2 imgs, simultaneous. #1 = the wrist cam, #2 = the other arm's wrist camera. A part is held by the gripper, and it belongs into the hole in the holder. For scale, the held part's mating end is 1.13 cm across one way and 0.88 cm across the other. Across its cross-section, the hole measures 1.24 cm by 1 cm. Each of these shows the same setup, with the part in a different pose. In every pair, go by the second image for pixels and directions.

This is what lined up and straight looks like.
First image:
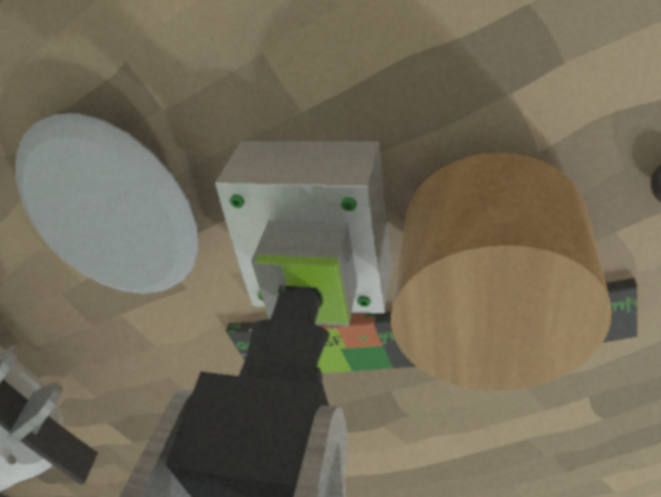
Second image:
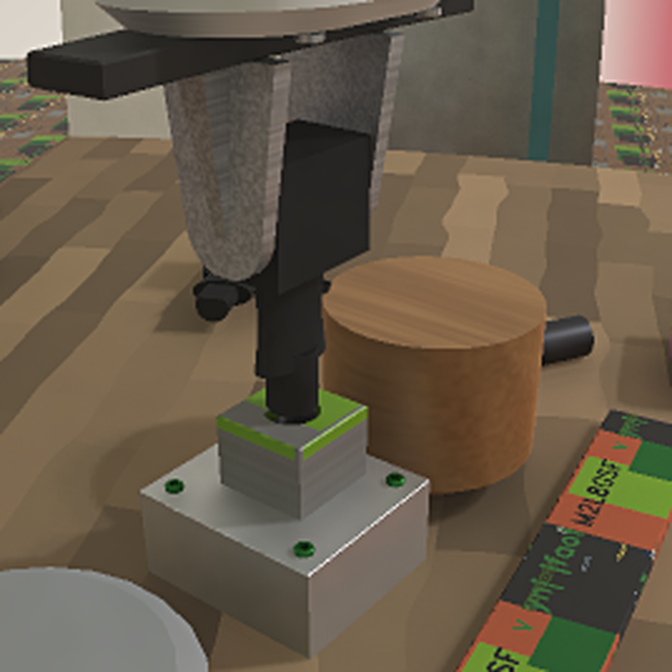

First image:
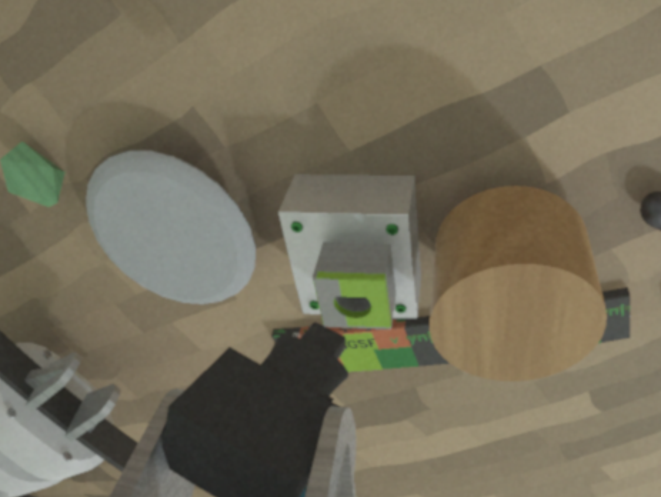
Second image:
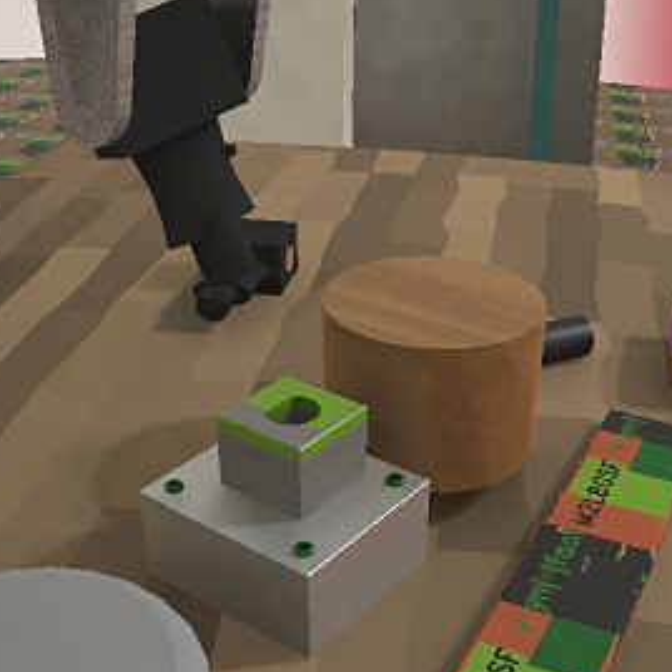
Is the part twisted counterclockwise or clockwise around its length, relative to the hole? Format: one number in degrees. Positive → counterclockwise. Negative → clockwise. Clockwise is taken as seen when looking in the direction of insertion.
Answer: -22
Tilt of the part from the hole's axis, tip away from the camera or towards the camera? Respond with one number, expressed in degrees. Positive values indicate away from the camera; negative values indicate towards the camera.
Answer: -7
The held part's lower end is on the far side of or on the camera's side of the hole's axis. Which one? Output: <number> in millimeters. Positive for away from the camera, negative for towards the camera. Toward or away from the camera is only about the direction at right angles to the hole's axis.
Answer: 9.7
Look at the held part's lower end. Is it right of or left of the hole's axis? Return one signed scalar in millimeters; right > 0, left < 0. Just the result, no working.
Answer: -11.7
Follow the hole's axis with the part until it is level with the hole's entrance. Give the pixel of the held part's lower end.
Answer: (237, 390)
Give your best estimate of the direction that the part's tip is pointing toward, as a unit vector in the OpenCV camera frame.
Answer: [0.33, 0.85, 0.42]

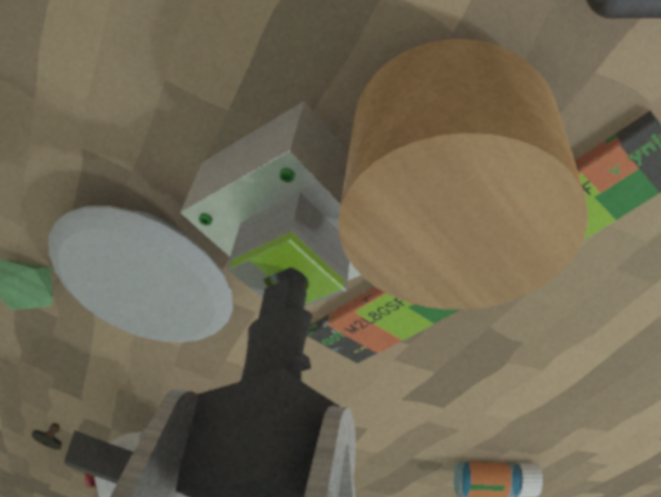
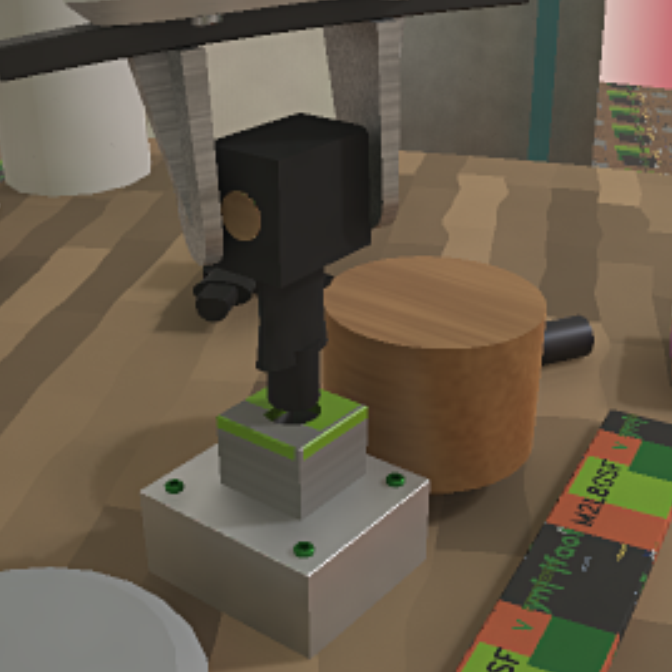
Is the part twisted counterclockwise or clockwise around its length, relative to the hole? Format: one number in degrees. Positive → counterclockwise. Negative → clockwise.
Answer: 0
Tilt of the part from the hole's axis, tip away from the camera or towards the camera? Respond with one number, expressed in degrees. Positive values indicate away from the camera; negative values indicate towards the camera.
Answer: 0
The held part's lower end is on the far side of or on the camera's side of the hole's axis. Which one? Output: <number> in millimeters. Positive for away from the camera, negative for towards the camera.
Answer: 0.1
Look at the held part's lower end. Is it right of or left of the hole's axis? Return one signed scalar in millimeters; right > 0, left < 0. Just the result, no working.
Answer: 0.4
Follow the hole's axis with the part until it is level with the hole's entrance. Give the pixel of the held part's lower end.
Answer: (293, 409)
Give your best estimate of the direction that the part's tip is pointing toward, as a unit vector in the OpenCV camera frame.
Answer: [-0.02, 0.86, 0.51]

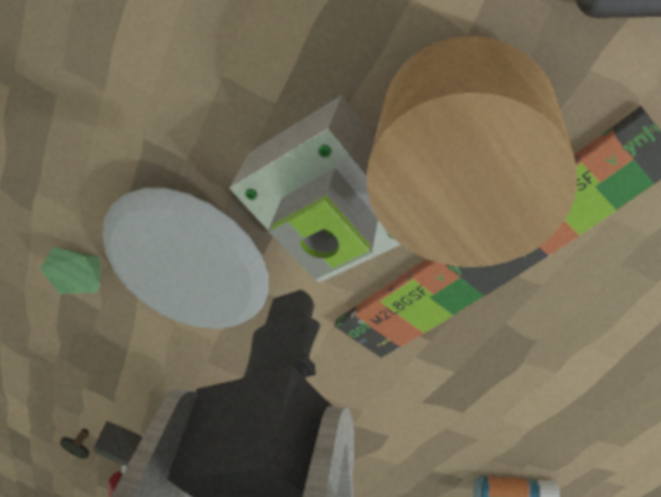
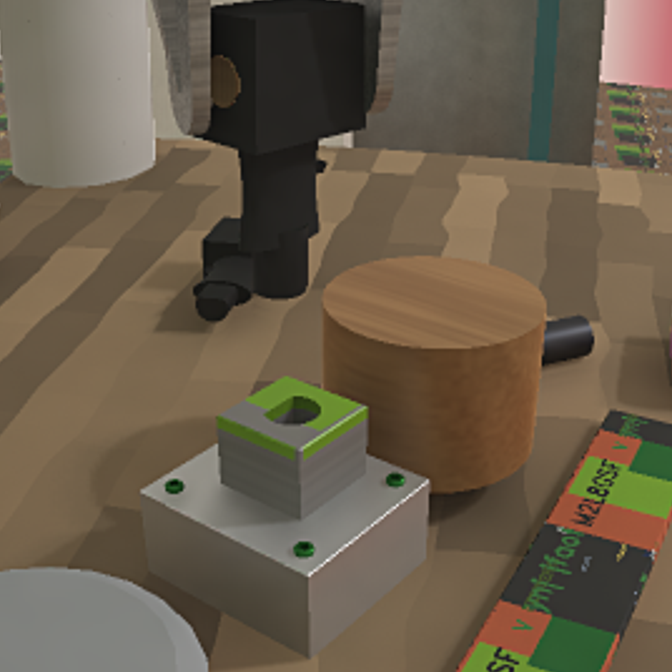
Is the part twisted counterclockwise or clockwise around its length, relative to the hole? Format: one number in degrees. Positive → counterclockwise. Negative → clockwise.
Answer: -7
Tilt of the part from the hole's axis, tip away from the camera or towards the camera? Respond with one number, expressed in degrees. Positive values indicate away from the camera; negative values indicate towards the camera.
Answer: -1
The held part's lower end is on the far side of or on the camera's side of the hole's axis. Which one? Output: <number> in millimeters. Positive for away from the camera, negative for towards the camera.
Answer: 2.1
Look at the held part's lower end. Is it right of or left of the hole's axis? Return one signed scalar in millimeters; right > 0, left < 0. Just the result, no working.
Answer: -2.0
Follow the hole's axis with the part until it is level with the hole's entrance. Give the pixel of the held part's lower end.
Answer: (282, 405)
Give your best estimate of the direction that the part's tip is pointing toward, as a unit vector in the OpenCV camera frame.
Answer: [-0.03, 0.87, 0.50]
